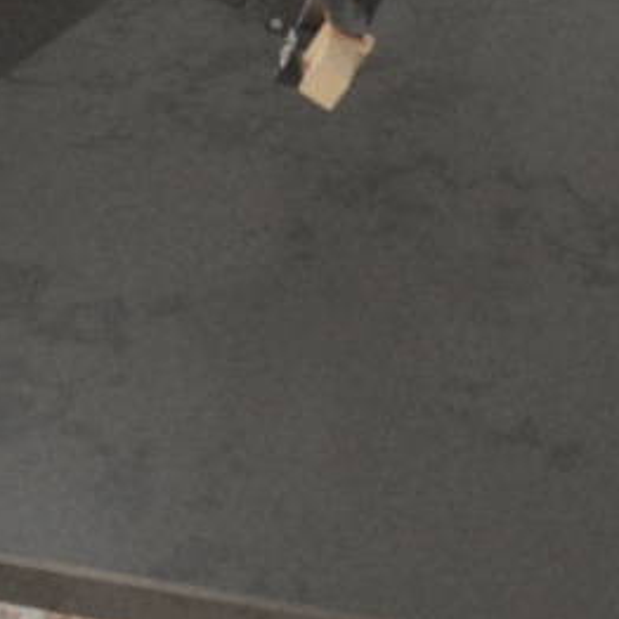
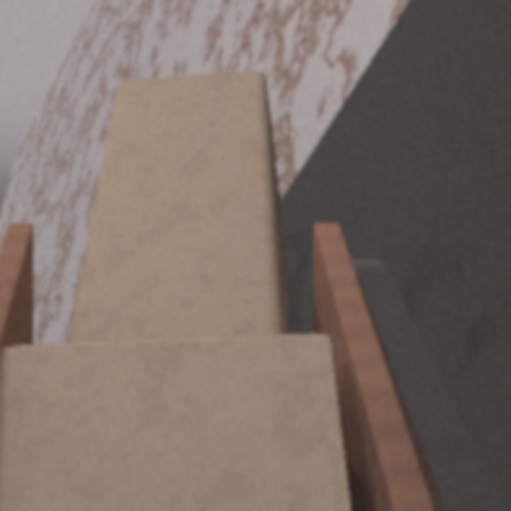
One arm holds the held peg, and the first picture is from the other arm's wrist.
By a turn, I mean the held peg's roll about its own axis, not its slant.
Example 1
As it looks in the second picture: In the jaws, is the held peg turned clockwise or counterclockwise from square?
Counterclockwise
